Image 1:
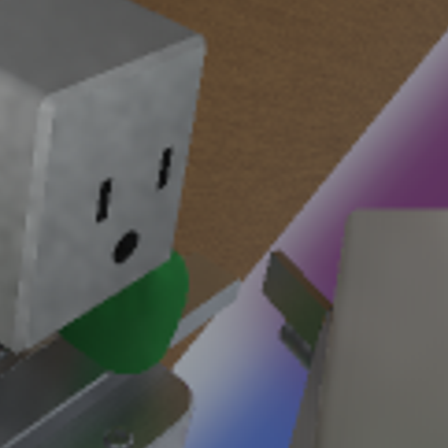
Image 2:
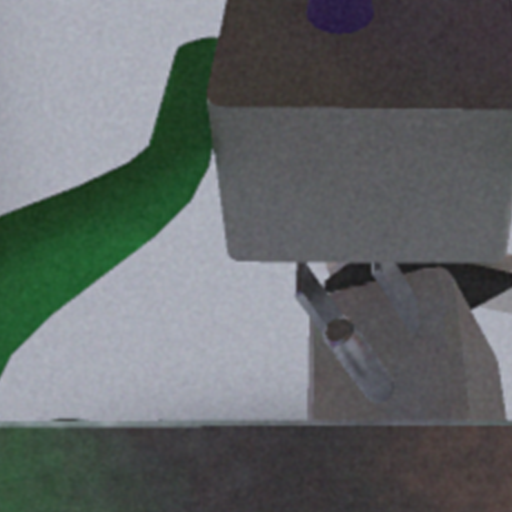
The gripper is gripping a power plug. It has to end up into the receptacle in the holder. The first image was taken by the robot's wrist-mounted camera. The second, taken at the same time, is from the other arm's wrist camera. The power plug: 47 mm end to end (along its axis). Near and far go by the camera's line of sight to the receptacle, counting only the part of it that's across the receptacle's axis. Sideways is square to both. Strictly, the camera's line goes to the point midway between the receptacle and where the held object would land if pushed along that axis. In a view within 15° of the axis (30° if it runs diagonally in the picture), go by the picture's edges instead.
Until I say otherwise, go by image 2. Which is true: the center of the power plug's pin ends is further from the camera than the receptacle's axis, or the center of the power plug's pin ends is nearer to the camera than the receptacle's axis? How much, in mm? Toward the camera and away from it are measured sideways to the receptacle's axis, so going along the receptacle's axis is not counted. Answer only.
Further, 2.2 mm
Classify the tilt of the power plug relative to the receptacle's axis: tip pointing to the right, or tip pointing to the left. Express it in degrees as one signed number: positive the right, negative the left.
-22
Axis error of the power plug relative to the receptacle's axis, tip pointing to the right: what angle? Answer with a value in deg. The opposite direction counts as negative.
-22
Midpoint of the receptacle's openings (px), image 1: (130, 213)
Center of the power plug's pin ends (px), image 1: (301, 291)
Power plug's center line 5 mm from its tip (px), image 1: (321, 313)
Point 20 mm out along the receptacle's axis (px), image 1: (239, 276)
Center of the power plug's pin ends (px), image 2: (337, 294)
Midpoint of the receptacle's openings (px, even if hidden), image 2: (342, 170)
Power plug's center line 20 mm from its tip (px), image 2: (385, 363)
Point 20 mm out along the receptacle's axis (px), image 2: (343, 267)
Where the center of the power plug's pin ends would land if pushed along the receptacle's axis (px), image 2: (334, 157)
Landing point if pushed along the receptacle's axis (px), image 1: (137, 198)
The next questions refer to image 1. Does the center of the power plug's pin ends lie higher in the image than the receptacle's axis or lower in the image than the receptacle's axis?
Higher
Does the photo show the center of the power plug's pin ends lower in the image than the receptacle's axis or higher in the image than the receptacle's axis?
Higher
